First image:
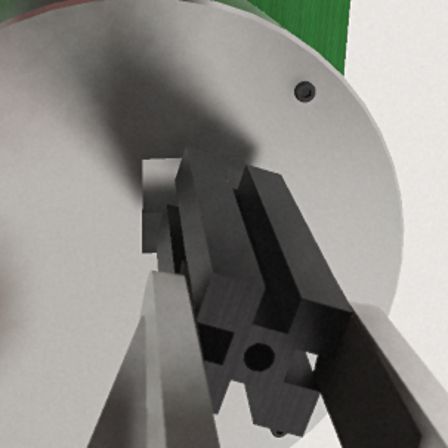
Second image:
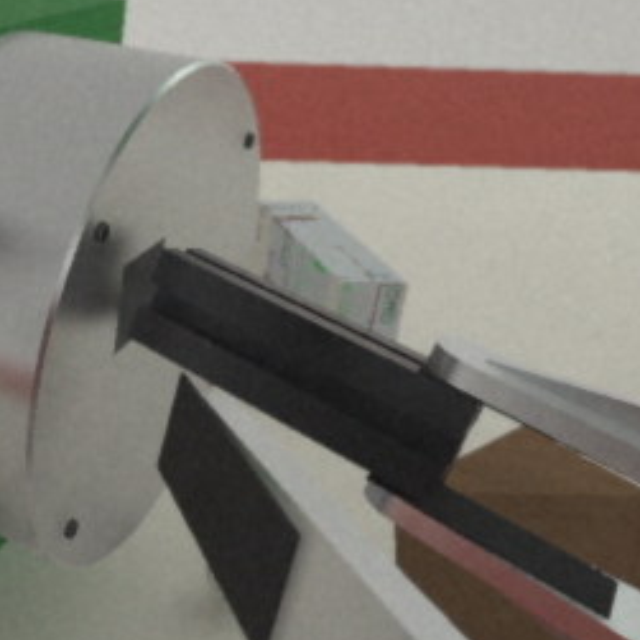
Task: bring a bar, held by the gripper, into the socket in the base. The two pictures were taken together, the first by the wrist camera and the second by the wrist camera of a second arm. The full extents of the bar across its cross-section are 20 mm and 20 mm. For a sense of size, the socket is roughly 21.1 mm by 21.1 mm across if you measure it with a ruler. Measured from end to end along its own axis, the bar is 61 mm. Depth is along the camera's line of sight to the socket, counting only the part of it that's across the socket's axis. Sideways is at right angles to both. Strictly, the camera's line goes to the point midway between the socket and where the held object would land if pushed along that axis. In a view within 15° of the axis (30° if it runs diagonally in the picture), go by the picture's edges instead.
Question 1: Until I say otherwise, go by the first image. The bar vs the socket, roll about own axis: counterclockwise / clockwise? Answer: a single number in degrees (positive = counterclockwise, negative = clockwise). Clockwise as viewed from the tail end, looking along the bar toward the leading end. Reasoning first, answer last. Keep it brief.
Across its leading end, its midline runs from (170, 191) to (264, 219)
Matched to the socket, that would run from (168, 205) to (267, 205)
So it's rolled about 17° clockwise
Final answer: -17

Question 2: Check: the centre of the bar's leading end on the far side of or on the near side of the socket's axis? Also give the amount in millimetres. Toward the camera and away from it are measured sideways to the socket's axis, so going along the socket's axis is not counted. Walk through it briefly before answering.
The first image: leading end at (217, 205), socket at (192, 204)
The second image: leading end at (163, 290), socket at (140, 295)
Let g be the gap along the axis, d the offset away from the first image's camera, and s the offset to the right in the first image
s ≈ 4.4 mm
In the first image it looks 2.6 mm out along the axis: 0.46 g + 0.89 d - 0.02 s = 2.6
In the second image it looks 4.5 mm out along the axis: 0.94 g + 0.2 d - 0.28 s = 4.5
Solving: g = 6.1 mm, d = -0.1 mm
Final answer: Near side, 0.1 mm

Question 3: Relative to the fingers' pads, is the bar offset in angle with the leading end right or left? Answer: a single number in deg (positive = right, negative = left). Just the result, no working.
0

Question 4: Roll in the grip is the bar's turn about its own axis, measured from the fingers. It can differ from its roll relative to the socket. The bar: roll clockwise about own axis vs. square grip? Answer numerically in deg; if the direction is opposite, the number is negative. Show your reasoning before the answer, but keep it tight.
Across its leading end, its midline runs from (170, 191) to (264, 219)
Square in the fingers, that would run from (169, 197) to (266, 213)
So it's rolled about 7° clockwise
Final answer: 7

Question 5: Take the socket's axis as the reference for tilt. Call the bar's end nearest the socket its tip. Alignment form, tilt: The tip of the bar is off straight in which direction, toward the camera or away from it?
The tip is off straight by 8° away from the camera.

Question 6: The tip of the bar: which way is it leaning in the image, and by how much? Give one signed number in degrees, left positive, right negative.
-6°
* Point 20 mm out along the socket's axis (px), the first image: (215, 248)
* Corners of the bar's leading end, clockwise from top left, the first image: (186, 146), (281, 174), (248, 263), (155, 236)
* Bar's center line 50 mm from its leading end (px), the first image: (249, 319)
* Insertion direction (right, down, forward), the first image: [-0.19, -0.32, 0.93]
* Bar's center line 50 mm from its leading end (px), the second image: (398, 412)
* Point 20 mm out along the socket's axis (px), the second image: (228, 322)
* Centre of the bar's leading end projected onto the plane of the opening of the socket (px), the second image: (137, 282)
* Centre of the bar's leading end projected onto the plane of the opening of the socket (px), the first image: (210, 193)

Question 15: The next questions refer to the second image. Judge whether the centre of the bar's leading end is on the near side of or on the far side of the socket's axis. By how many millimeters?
Near side, 3.7 mm

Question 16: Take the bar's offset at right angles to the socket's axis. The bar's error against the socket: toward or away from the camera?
Toward

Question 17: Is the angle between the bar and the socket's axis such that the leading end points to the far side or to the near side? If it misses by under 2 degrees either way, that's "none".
none
